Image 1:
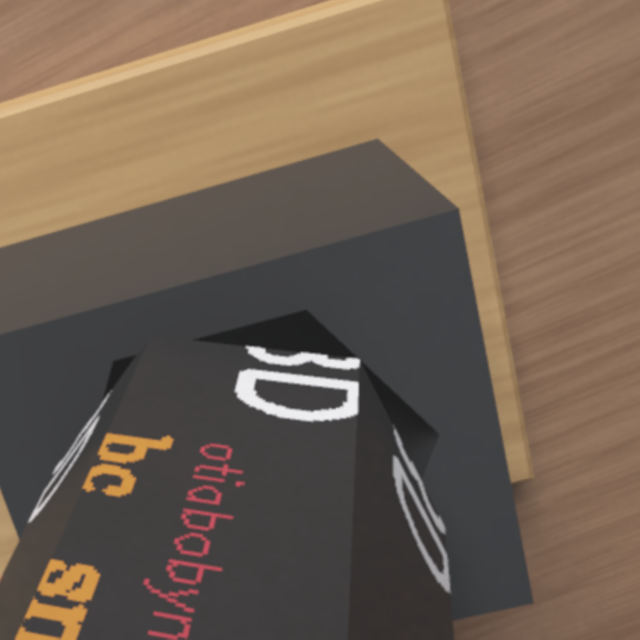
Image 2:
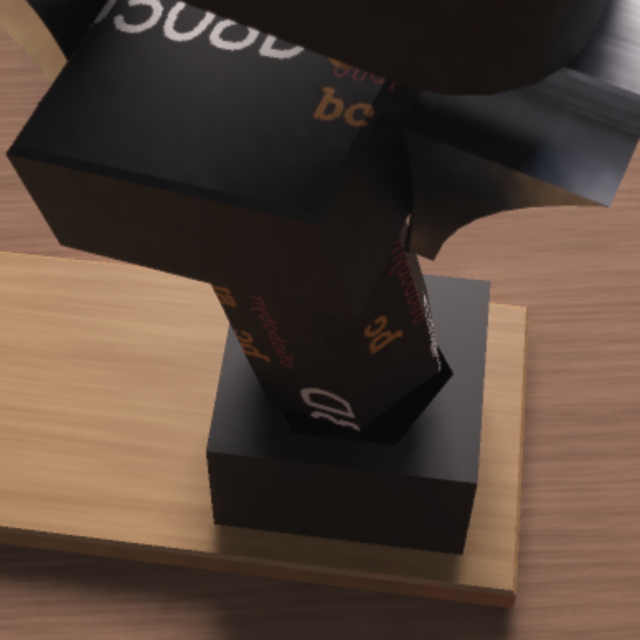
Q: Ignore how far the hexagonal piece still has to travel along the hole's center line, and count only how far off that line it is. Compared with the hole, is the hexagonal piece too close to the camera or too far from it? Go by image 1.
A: Too close
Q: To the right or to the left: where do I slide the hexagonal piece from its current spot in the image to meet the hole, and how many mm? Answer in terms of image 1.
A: To the right, 1.0 mm
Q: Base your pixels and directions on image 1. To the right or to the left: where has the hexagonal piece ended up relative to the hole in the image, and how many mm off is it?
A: To the left, 1.0 mm
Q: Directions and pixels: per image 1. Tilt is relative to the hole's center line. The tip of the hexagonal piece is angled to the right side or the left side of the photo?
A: It is angled to the right side.
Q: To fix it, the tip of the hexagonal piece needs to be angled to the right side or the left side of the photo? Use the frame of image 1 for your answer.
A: It needs to be angled to the left side.
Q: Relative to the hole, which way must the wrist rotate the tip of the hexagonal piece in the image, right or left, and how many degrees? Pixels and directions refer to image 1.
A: Left, 13 degrees
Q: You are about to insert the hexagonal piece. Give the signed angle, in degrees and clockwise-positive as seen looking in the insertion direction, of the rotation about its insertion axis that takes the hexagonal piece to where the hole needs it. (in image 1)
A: -18°
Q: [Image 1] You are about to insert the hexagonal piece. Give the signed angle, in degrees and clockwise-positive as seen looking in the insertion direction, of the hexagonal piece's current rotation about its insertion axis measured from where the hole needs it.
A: +18°
